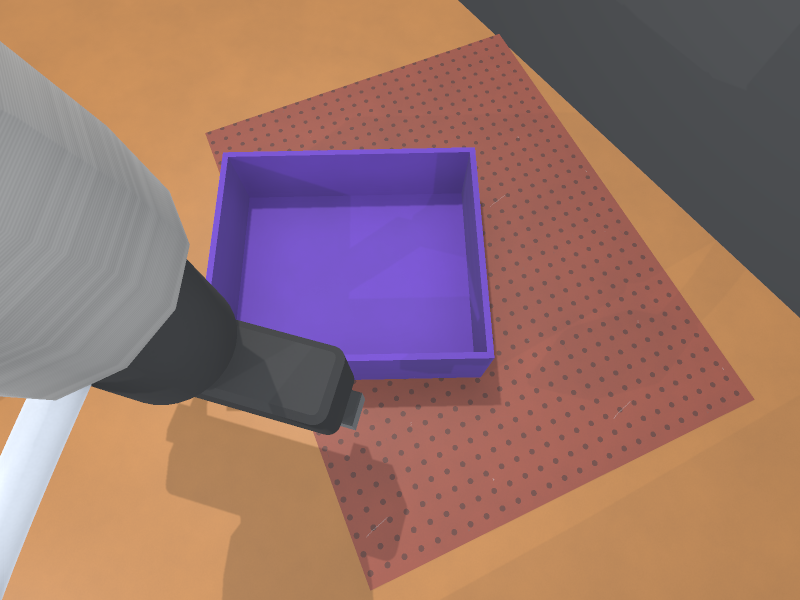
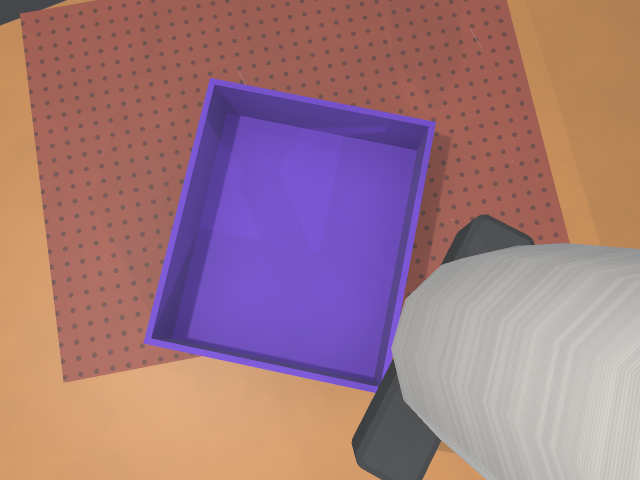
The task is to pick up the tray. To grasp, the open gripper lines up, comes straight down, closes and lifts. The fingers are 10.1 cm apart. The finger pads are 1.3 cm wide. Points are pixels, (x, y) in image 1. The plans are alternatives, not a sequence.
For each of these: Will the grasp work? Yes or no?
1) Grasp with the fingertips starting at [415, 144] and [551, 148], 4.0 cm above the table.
No
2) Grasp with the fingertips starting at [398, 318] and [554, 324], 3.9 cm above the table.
Yes
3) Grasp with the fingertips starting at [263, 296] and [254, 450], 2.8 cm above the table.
Yes
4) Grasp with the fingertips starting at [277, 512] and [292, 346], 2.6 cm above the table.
Yes
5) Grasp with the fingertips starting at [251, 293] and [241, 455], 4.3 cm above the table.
Yes
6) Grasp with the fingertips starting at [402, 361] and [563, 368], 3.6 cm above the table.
No
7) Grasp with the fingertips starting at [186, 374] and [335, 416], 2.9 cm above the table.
No
